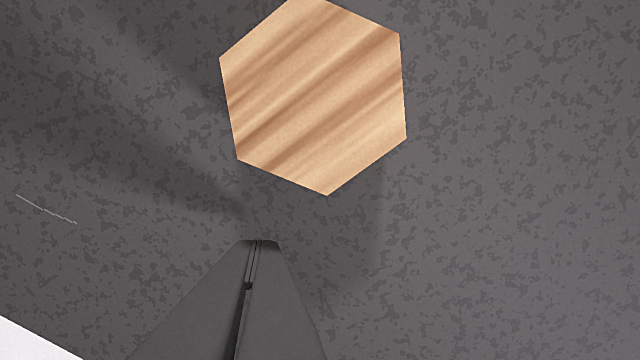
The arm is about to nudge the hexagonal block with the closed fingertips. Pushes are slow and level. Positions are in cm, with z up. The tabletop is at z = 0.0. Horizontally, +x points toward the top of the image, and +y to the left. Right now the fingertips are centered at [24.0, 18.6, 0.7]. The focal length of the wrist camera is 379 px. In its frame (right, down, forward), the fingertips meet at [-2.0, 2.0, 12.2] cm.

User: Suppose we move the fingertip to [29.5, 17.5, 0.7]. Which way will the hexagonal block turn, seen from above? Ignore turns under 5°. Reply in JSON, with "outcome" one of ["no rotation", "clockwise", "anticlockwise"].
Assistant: {"outcome": "clockwise"}

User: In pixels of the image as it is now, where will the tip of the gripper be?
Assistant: [290, 65]

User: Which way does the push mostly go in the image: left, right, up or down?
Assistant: up

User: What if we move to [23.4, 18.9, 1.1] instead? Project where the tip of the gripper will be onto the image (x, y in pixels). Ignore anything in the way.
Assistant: [247, 269]
